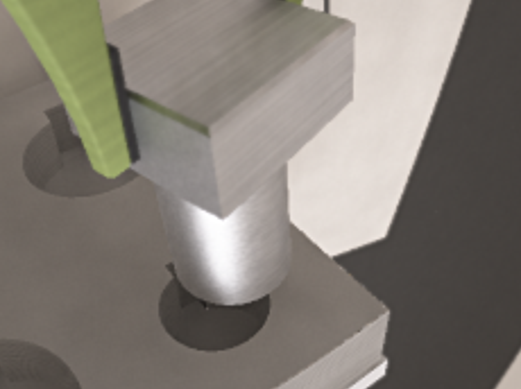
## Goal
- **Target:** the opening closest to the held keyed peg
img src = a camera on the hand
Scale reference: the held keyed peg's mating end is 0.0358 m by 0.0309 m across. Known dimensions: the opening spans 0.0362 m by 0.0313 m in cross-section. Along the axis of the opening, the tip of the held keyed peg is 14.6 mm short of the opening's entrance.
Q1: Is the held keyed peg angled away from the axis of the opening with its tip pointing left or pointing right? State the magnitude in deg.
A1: 1 degree right

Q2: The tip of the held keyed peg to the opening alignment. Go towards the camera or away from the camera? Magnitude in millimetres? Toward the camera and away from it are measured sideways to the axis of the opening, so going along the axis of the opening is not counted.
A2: 3 mm towards

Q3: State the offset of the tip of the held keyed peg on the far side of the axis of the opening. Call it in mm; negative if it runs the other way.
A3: 3

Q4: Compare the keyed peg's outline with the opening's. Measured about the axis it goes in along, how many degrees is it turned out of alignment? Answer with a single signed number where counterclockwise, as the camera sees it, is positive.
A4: +16 degrees

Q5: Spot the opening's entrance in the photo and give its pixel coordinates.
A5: x=214, y=304

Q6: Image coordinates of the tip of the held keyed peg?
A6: x=232, y=259

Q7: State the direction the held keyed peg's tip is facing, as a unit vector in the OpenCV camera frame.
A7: [0.04, 0.81, 0.58]

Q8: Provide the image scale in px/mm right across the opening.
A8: 3.6

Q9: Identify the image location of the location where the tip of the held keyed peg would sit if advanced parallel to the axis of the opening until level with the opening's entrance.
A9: x=236, y=292

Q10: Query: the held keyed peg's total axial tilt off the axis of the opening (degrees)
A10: 1
